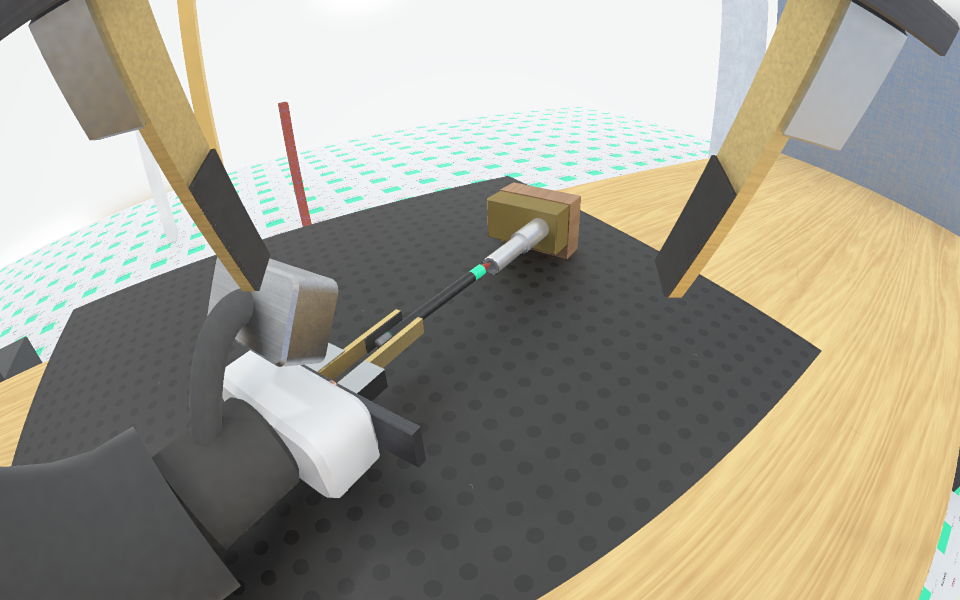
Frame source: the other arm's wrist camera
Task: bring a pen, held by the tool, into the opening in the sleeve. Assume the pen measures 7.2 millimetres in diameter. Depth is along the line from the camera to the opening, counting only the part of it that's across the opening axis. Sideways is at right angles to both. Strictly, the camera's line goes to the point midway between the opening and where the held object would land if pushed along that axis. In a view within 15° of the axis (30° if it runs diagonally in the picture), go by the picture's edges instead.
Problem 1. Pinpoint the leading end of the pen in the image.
(491, 262)
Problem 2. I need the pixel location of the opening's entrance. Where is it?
(490, 266)
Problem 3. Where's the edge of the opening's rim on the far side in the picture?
(487, 268)
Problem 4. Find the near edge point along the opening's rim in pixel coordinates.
(494, 263)
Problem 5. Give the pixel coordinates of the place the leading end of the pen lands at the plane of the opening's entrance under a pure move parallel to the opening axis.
(492, 261)
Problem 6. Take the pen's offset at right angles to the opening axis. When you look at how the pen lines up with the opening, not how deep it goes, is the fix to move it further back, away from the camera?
Yes
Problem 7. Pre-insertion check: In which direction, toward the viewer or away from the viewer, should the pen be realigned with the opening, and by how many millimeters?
Away from the viewer, 3.5 mm
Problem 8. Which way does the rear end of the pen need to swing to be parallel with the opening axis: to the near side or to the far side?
near side
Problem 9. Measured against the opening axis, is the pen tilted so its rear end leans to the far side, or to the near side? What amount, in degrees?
far side, 10 degrees
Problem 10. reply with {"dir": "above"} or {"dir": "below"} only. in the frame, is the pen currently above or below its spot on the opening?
{"dir": "above"}
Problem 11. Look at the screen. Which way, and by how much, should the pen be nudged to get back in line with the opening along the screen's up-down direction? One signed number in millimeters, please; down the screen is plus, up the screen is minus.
+1.8 mm
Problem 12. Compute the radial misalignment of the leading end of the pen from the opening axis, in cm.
0.39 cm
